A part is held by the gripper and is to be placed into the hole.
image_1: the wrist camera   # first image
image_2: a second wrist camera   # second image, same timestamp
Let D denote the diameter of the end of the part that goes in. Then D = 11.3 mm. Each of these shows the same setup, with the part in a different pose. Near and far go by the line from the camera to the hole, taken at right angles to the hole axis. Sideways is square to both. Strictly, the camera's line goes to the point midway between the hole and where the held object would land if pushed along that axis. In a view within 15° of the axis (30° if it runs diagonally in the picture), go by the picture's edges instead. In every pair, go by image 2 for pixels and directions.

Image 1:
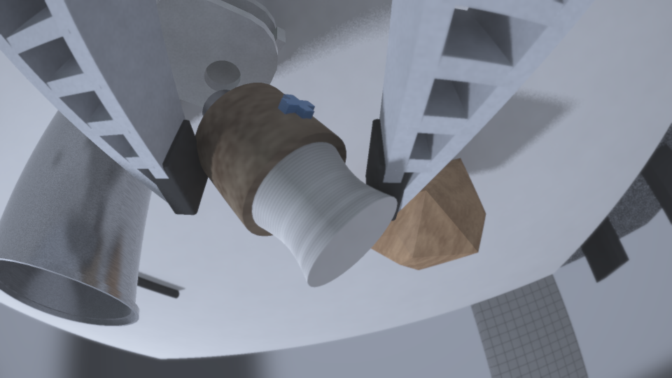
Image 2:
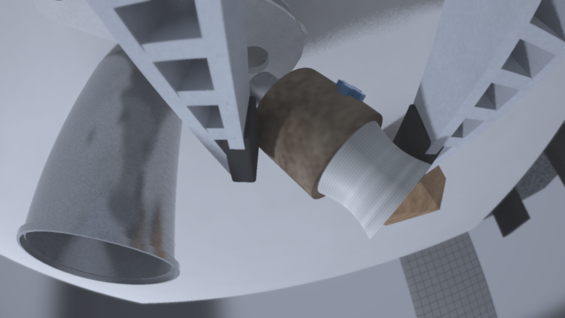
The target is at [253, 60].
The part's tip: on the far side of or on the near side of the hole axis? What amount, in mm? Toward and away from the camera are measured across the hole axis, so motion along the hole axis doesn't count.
far side, 1.2 mm

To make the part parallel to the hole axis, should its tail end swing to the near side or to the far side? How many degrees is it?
near side, 4°

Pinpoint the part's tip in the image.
[259, 87]

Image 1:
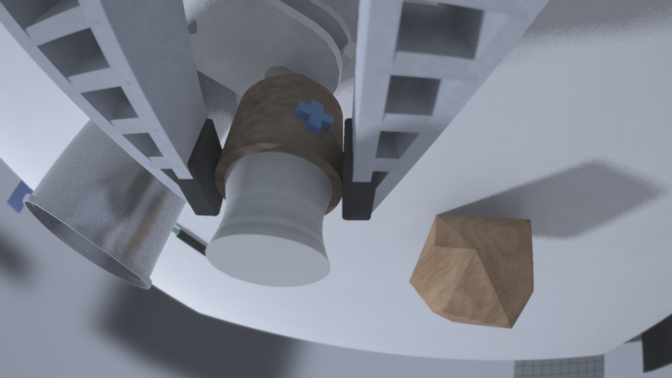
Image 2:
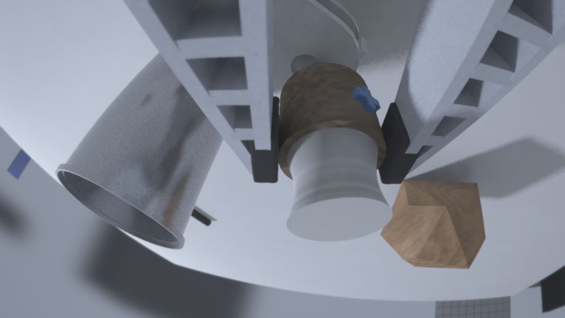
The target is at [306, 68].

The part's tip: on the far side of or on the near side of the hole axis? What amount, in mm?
near side, 0.9 mm

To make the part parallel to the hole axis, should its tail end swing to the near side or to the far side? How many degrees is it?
far side, 2°

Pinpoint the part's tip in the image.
[320, 74]

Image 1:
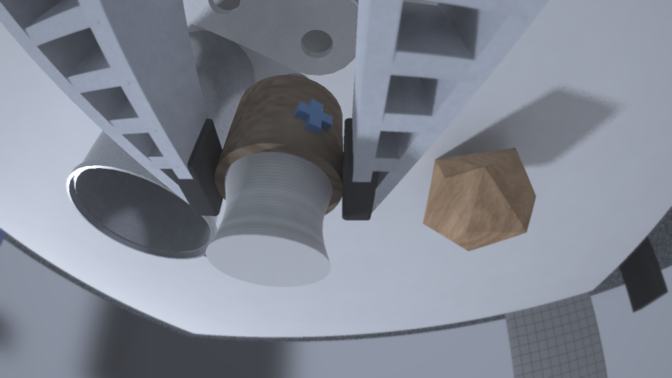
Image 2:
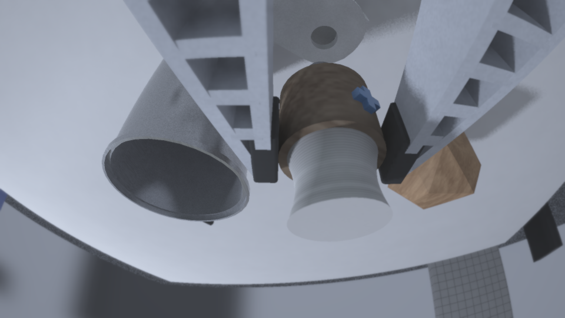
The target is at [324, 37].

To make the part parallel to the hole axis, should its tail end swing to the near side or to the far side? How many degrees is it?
0°

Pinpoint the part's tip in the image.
[320, 74]

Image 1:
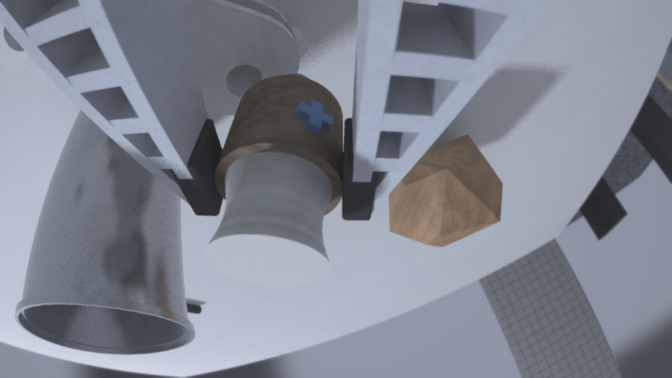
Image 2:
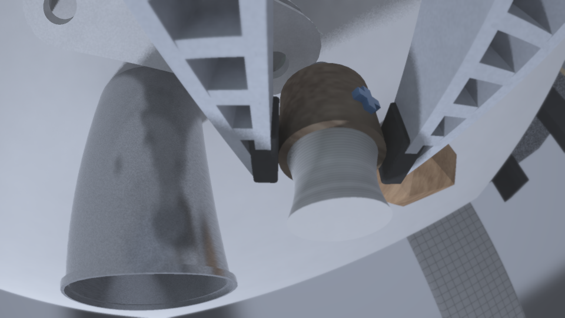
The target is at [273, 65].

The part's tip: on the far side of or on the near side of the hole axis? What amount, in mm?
far side, 6.8 mm

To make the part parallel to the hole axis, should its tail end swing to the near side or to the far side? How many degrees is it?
far side, 8°

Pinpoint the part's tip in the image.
[320, 74]

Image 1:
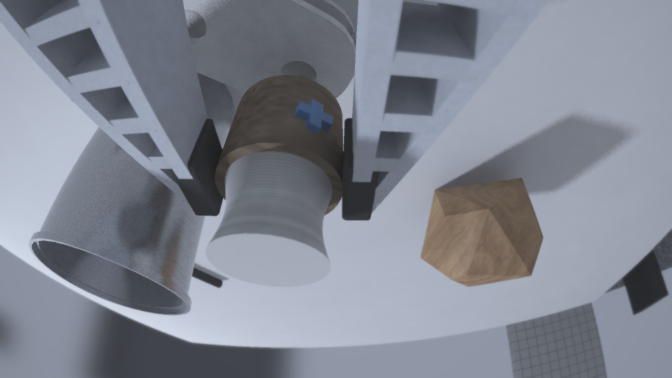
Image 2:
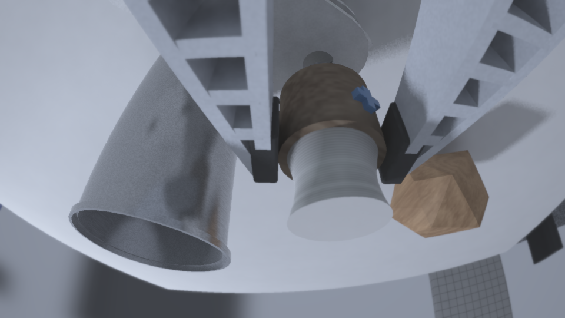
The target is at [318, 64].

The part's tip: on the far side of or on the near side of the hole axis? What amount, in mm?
far side, 0.1 mm

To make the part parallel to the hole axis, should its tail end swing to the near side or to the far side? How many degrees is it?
0°

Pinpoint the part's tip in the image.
[320, 75]

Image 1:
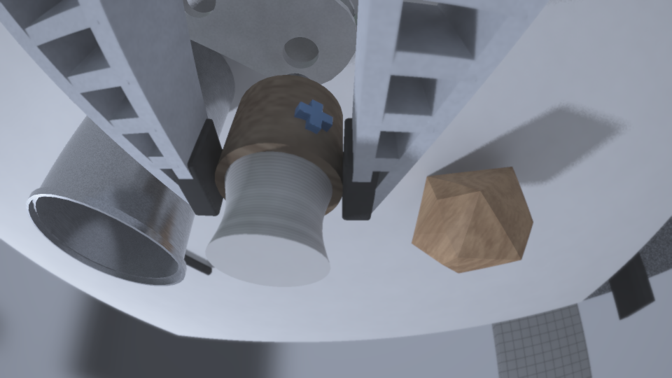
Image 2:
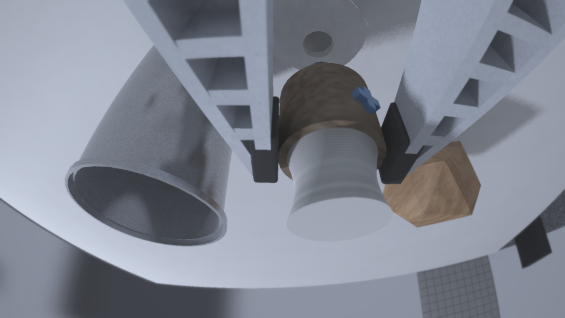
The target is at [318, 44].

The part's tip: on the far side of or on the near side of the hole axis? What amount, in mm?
far side, 3.7 mm

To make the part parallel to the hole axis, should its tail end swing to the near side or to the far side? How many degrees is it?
0°

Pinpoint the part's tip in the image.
[320, 74]
